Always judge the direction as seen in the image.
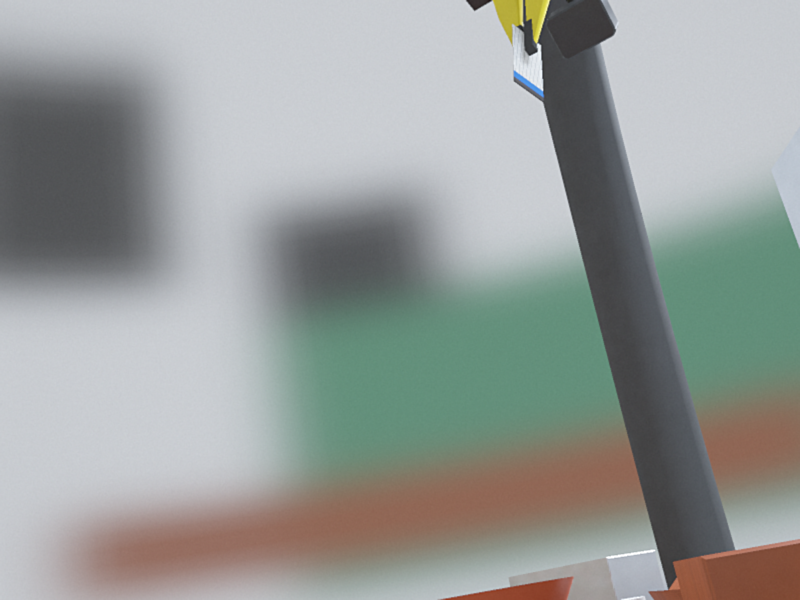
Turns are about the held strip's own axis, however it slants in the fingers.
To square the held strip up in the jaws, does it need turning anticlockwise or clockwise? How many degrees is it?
13° clockwise
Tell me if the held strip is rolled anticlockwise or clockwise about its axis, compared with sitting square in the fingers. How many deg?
13° anticlockwise
